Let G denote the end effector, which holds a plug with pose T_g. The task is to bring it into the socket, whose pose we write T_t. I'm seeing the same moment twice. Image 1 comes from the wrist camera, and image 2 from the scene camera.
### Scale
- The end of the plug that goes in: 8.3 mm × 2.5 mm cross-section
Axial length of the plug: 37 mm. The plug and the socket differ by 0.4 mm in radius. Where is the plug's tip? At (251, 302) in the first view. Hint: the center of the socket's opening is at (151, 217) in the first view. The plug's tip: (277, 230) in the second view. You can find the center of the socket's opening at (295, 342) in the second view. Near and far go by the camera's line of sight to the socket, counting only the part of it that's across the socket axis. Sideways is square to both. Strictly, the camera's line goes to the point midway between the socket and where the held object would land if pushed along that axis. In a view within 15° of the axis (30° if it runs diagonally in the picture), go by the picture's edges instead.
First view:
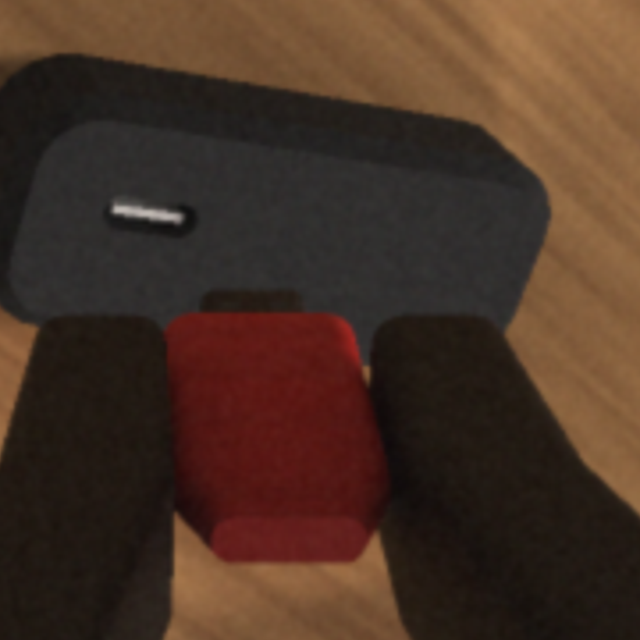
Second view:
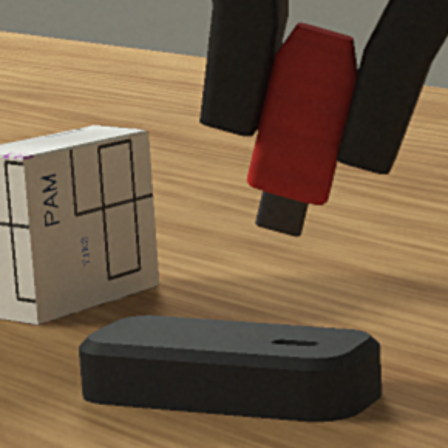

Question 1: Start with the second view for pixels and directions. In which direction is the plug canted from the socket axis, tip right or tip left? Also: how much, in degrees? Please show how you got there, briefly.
Tip at (277, 230)
30 mm back along its center line: (316, 67)
If it were straight, that would be at (268, 58)
The difference has a component of 47.5 px right
At about 5.94 px/mm, that's 47.5 / 5.94 = 8.0 mm
Its rear end leans asin(8.0 / 30) = 15° that way, so its tip points left
Answer: Left, 15°
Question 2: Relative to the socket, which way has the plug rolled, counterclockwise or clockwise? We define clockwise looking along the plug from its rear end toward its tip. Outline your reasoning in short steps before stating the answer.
Across its tip, its midline runs from (255, 224) to (300, 236)
Matched to the socket, that would run from (257, 222) to (298, 238)
So it's rolled about 16° counterclockwise
Answer: Counterclockwise
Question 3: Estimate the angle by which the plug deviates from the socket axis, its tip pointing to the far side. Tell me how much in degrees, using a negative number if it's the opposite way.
+8
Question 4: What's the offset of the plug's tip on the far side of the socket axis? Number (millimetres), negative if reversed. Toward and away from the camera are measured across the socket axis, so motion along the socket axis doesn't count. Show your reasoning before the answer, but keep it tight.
The second view: tip at (277, 230), socket at (295, 342)
The first view: tip at (251, 302), socket at (151, 217)
Let g be the gap along the axis, d the offset away from the second view's camera, and s the offset to the right in the second view
s ≈ -2.0 mm
In the second view it looks 19.8 mm out along the axis: 0.96 g + 0.27 d = 19.8
In the first view it looks 10.1 mm out along the axis: 0.53 g + 0.79 d - 0.32 s = 10.1
Solving: g = 21.3 mm, d = -2.3 mm
Answer: -2.3
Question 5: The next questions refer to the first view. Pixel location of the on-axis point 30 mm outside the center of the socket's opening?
(271, 387)
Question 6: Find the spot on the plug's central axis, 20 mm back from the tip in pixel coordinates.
(270, 419)
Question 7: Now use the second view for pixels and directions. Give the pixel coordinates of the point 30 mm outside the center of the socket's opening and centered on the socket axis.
(286, 177)
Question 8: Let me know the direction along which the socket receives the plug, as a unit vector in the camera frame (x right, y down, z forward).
[0.01, 0.97, 0.25]
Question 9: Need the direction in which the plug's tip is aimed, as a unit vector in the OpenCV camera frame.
[-0.27, 0.91, 0.32]
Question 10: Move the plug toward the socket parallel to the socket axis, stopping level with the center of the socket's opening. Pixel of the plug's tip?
(284, 346)
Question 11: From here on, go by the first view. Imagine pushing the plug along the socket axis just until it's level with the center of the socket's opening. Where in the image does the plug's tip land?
(168, 190)
